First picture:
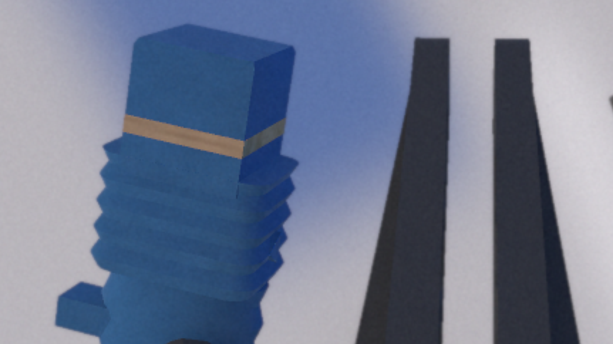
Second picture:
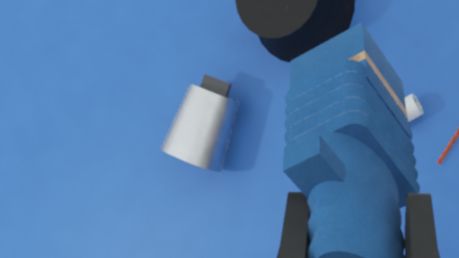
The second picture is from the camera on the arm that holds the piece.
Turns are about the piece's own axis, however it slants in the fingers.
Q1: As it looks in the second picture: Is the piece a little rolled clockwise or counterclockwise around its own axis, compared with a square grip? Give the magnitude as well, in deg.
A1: 31 deg counterclockwise
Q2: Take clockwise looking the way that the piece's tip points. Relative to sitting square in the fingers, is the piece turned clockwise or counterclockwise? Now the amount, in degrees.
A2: 31 deg counterclockwise
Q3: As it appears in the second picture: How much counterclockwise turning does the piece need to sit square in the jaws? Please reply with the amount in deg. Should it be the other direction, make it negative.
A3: -31
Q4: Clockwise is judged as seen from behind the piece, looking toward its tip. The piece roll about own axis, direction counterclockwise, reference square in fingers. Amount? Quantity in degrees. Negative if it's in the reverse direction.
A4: 31
